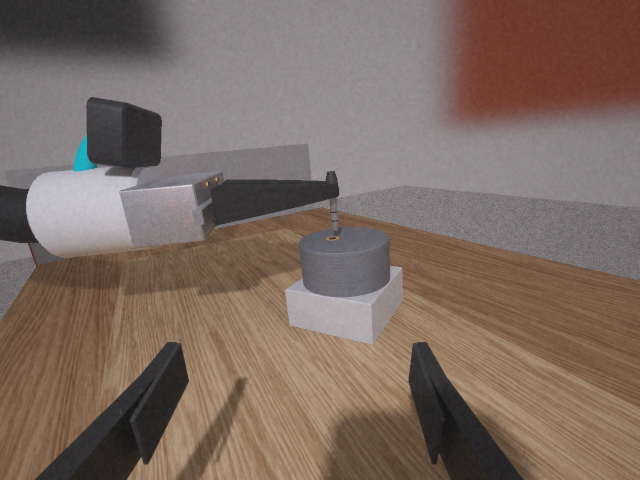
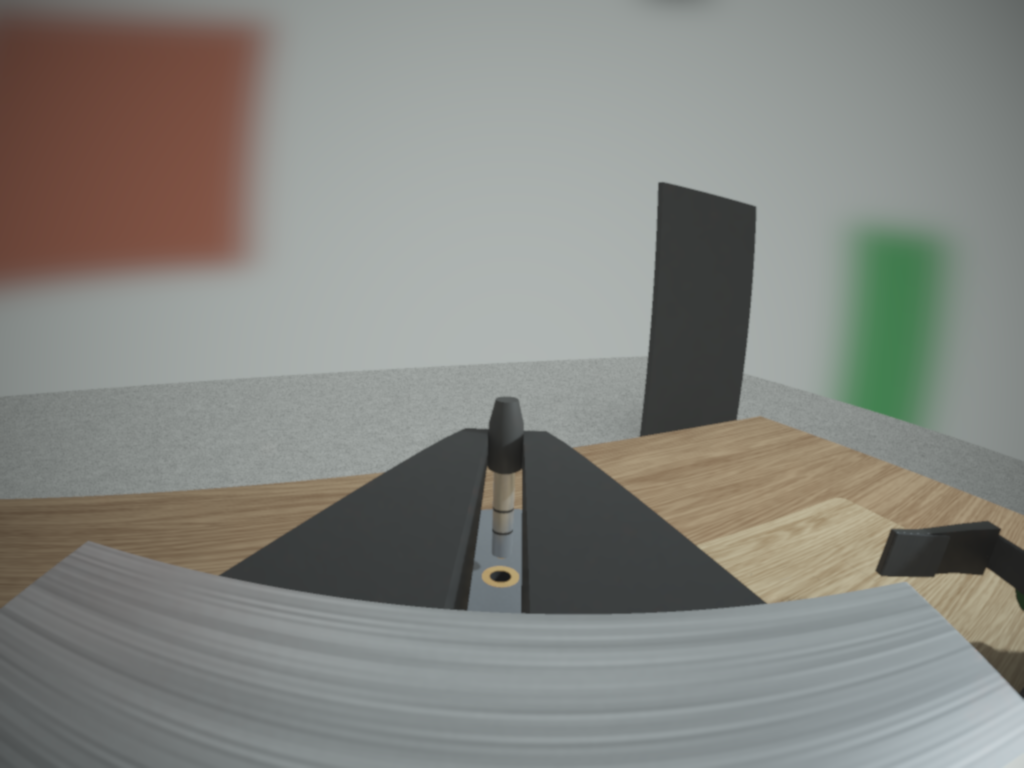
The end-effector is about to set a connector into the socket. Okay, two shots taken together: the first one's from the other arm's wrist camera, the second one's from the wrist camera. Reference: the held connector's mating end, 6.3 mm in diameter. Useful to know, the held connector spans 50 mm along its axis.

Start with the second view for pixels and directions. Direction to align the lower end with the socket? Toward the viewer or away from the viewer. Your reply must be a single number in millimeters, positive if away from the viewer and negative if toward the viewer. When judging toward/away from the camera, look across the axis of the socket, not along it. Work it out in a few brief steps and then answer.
The second view: lower end at [501, 555], socket at [500, 576]
The first view: lower end at [335, 231], socket at [332, 238]
Let g be the gap along the axis, d the offset away from the second view's camera, and s the offset to the right in the second view
s ≈ 0.1 mm
In the second view it looks 6.8 mm out along the axis: 0.82 g + 0.58 d = 6.8
In the first view it looks 3.0 mm across the axis (right is positive): 0.99 d + 0.12 s = 3.0
Solving: g = 6.2 mm, d = 3.0 mm
So: -3.0
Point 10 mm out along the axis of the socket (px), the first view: [331, 227]
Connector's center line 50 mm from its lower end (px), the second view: [507, 400]
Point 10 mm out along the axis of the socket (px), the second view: [501, 549]
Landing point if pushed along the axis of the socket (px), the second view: [501, 571]
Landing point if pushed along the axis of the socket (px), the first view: [336, 238]
